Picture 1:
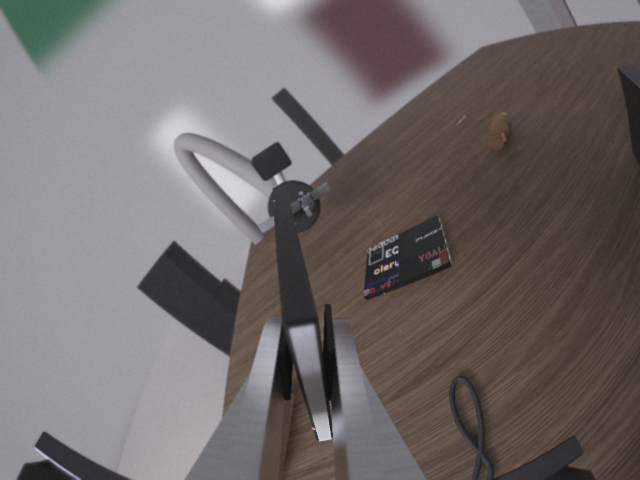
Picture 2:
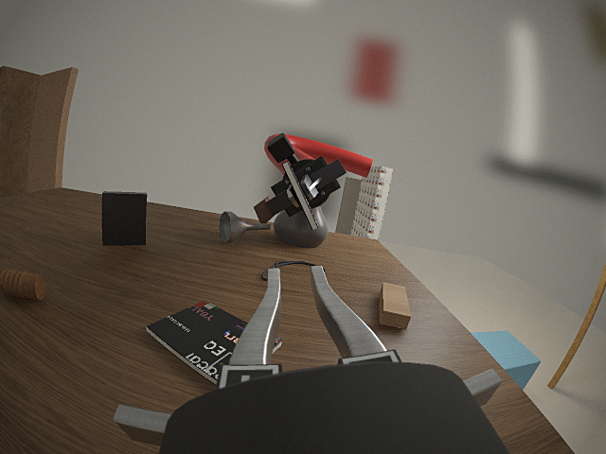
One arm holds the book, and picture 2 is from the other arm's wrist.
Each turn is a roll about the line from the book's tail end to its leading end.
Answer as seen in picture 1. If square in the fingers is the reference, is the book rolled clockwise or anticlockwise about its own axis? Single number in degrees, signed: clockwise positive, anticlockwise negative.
-6
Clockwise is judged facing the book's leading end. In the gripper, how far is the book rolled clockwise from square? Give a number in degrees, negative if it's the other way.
+6
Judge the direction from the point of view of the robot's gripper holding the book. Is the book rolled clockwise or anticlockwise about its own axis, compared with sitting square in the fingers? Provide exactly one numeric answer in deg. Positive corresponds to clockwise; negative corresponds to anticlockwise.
-6
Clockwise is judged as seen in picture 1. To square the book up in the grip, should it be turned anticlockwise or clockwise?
Clockwise
